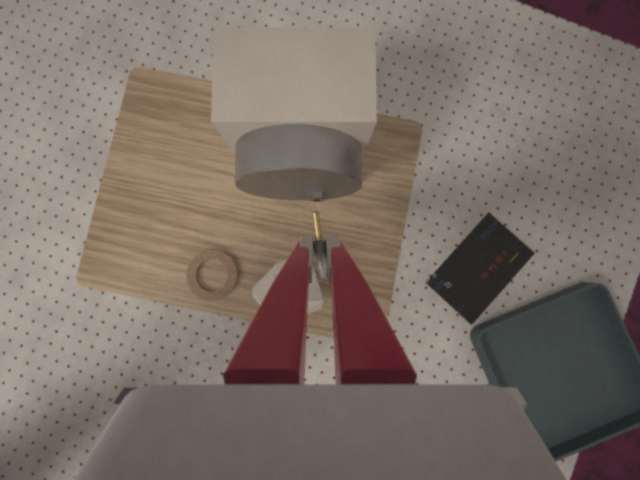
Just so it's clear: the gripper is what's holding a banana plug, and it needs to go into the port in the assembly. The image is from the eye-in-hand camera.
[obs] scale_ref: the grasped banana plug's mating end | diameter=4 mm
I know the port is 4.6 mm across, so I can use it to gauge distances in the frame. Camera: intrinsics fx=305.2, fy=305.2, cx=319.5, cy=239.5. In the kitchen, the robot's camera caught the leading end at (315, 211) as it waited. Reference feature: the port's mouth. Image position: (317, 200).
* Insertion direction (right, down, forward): [0.00, -1.00, 0.08]
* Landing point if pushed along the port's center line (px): (315, 200)
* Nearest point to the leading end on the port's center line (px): (317, 211)
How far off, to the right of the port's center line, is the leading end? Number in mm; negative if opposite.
-1
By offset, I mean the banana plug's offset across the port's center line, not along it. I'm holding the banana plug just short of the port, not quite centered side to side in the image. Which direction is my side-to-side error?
Leftward.
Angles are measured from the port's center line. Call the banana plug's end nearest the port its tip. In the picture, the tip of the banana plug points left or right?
left
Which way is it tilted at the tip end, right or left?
left
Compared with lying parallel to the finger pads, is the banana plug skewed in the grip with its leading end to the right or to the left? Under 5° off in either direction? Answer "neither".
Left
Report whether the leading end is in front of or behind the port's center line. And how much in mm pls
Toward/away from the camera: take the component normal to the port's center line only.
Hard to tell from this view: probably between 4 mm in front and 9 mm behind. A closer look or another angle would help.
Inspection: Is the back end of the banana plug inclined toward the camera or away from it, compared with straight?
The back end is inclined 15.7° away from the camera.
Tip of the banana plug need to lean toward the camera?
No
